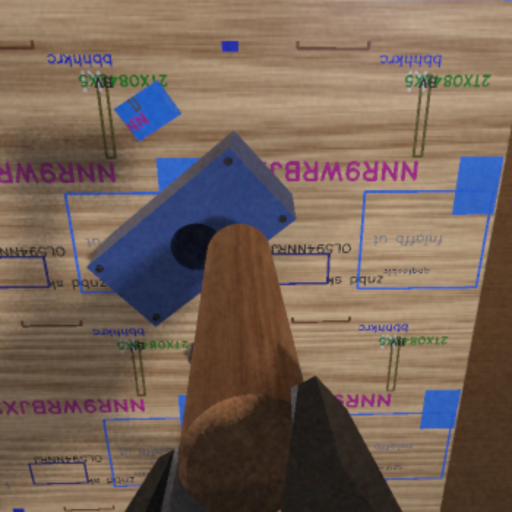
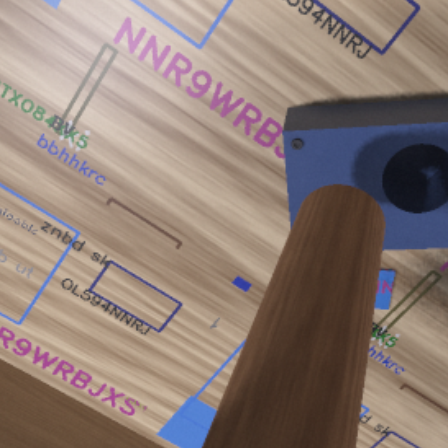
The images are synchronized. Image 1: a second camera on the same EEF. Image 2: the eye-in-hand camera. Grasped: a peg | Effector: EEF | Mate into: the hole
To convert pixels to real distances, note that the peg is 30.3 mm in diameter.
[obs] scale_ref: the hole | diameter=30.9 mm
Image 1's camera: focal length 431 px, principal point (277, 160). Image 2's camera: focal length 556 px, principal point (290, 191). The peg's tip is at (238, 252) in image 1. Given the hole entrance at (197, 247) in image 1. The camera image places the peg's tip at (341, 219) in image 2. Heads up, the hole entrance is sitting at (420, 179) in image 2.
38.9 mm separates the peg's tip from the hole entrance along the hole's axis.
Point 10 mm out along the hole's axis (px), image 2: (424, 189)
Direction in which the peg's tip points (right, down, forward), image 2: [0.22, -0.47, 0.85]
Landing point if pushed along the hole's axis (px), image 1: (242, 216)
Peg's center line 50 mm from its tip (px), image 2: (316, 314)
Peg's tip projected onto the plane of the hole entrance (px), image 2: (339, 177)
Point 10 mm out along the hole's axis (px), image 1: (194, 256)

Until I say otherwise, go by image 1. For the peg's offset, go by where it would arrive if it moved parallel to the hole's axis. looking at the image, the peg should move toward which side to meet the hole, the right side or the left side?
the left side
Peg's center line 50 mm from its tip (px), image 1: (241, 303)

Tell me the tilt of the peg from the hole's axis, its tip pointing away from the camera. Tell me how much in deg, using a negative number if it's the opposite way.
10

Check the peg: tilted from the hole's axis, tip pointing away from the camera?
Yes

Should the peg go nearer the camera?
No

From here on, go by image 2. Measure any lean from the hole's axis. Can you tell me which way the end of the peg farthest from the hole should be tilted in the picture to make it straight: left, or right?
Right

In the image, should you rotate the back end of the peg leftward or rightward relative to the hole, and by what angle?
Rightward, 10°
